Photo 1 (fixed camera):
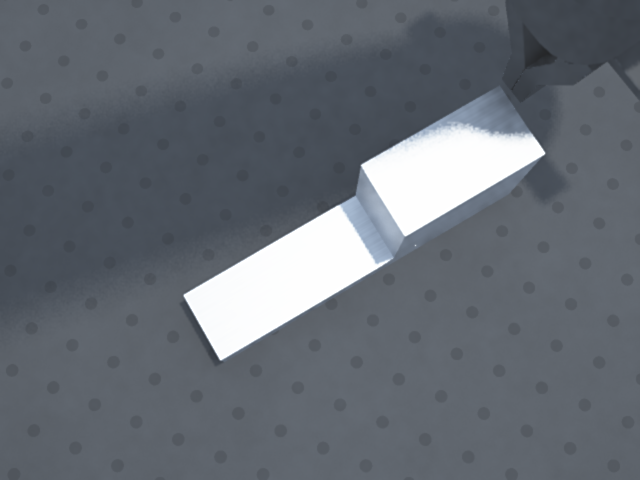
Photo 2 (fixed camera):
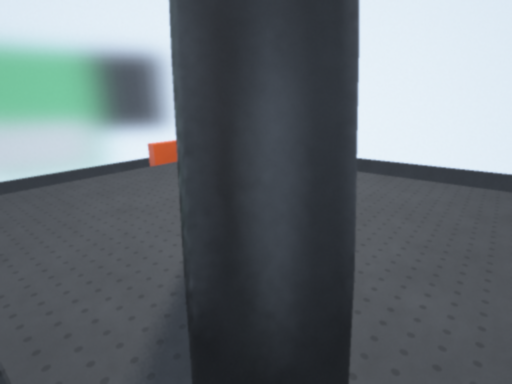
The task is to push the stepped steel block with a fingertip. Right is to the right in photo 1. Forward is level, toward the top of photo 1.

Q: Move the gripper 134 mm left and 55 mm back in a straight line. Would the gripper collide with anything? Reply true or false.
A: true
